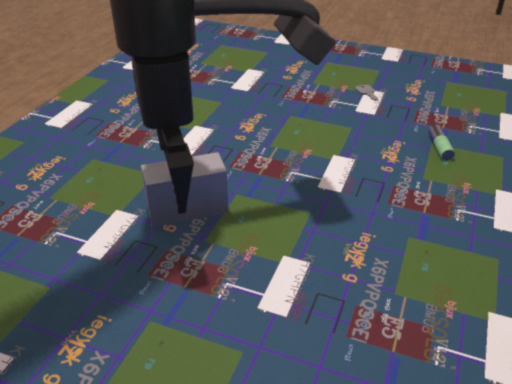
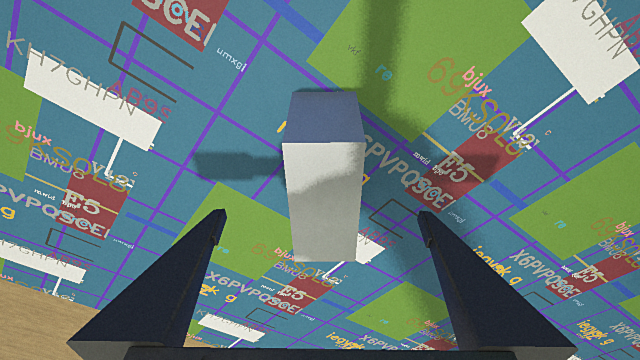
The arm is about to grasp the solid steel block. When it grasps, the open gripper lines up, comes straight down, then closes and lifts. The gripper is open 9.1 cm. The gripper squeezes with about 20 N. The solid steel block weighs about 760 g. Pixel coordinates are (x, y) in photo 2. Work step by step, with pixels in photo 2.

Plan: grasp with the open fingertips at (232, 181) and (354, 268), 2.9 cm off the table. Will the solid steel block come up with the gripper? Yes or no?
Way in: clear.
The fingers overlap it by 1.7 cm from their tips.
They meet a corner or a slope.
That's too steep for friction to hold.
Answer: No
